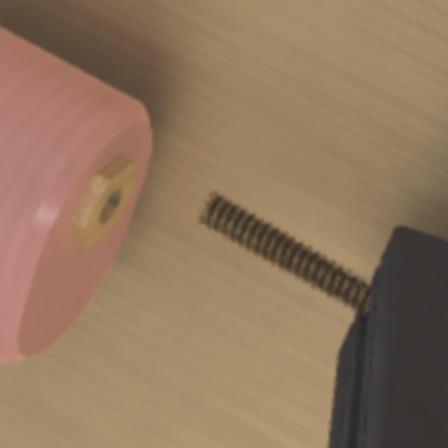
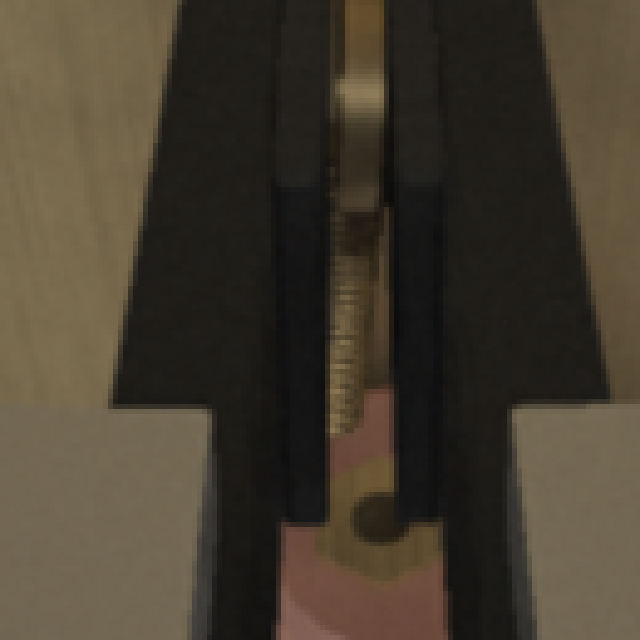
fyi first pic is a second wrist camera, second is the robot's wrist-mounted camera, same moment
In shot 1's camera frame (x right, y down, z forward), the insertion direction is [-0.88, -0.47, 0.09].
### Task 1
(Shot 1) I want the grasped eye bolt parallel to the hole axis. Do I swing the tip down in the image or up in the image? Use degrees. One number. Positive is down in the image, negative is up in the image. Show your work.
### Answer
Tip at (205, 205)
10 mm back along its center line: (288, 254)
If it were straight, that would be at (289, 251)
The difference has a component of 2.5 px down in the image
At about 9.8 px/mm, that's 2.5 / 9.8 = 0.3 mm
Its rear end leans asin(0.3 / 10) = 2° that way, so its tip points up in the image
Answer: +2
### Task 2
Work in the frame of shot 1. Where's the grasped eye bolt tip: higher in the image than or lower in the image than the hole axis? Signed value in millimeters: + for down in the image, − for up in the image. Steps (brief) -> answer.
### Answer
Tip at (205, 205), hole at (110, 206)
Gap along the axis ≈ 8.2 mm
Pushed straight in, it lands at (136, 168)
Its miss has a component of 46.0 px up in the image
Scale that way ≈ 9.78 px/mm
Offset = 46.0 / 9.78 = 4.7 mm
Answer: -4.7
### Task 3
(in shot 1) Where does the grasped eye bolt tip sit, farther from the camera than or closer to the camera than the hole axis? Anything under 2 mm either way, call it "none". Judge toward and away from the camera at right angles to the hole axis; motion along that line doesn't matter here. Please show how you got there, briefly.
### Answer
Shot 1: tip at (205, 205), hole at (110, 206)
Shot 2: tip at (335, 415), hole at (381, 518)
Let g be the gap along the axis, d the offset away from shot 1's camera, and s the offset downward in shot 1
s ≈ -4.7 mm
In shot 1 it looks 8.2 mm out along the axis: 0.96 g + 0.28 d = 8.2
In shot 2 it looks 7.1 mm out along the axis: 0.46 g + 0.73 d - 0.5 s = 7.1
Solving: g = 8.1 mm, d = 1.4 mm
Answer: none
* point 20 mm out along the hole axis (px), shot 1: (280, 299)
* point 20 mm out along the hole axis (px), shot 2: (382, 370)
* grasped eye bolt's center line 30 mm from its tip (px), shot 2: (357, 125)
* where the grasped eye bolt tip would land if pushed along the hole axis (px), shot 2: (336, 472)
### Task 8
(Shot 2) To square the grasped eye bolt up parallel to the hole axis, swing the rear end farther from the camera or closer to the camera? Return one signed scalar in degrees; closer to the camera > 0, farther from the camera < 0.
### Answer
+2
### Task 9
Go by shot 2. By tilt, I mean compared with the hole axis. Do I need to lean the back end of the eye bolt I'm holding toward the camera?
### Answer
Yes.
